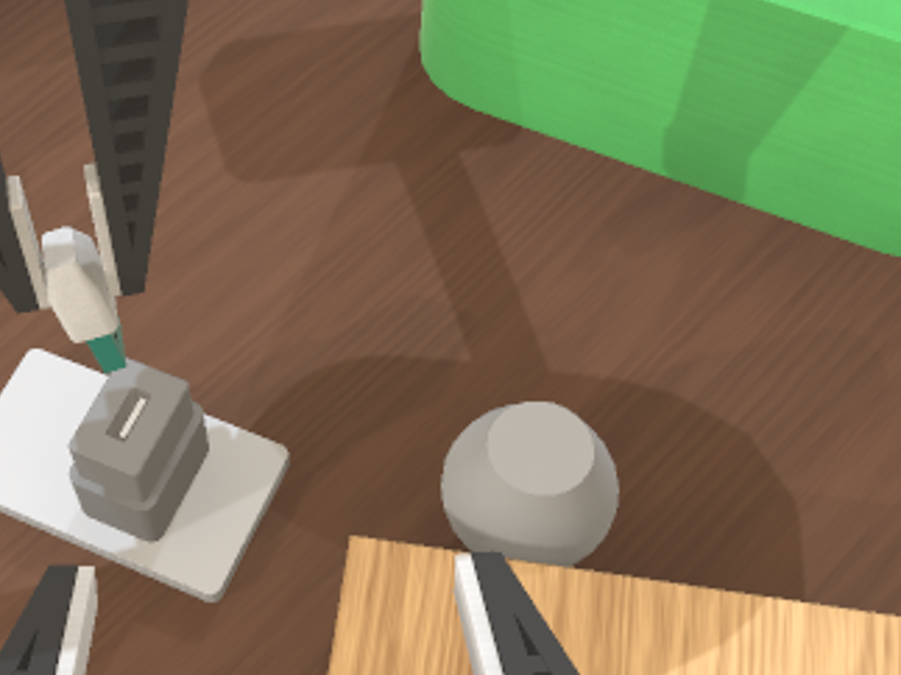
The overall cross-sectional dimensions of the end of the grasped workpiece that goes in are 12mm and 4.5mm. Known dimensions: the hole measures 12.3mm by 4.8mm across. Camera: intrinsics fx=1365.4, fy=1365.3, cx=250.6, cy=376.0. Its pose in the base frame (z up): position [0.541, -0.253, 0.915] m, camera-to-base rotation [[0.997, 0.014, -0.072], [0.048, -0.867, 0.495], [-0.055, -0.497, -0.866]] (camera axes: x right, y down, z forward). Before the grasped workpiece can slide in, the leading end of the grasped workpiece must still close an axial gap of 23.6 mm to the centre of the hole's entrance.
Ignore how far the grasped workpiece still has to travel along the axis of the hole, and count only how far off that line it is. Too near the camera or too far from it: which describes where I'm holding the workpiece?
Too far from it.
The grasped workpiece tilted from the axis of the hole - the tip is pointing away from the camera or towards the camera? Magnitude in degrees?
7 deg towards
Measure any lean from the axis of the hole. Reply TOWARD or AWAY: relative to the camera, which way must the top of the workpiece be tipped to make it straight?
TOWARD
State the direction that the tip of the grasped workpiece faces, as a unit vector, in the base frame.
[0.18, -0.07, -0.98]
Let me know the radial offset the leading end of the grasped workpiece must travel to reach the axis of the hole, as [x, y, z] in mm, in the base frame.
[0.1, -1.9, 0.0]
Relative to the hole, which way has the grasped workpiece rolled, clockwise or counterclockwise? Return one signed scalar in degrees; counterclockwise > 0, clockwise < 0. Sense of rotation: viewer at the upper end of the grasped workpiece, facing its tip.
36
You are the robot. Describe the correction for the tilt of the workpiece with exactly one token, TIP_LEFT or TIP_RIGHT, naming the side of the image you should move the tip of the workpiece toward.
TIP_LEFT
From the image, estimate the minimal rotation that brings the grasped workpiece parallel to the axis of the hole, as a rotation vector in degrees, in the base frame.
[4, 10, 0]
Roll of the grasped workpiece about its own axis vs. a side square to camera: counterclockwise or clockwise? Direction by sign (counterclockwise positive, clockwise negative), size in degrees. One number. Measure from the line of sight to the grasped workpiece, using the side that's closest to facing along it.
-16
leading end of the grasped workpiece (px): [112, 346]
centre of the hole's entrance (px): [128, 414]
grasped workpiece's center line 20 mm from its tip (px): [77, 283]
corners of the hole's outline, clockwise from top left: [132, 386], [152, 394], [124, 442], [104, 434]
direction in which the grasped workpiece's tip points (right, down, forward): [0.23, 0.55, 0.80]
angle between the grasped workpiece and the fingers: 15 deg
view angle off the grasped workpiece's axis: 40 deg
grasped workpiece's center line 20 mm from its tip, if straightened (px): [96, 288]
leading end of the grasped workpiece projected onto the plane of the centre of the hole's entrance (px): [129, 405]
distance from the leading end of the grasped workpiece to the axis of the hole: 1.9 mm
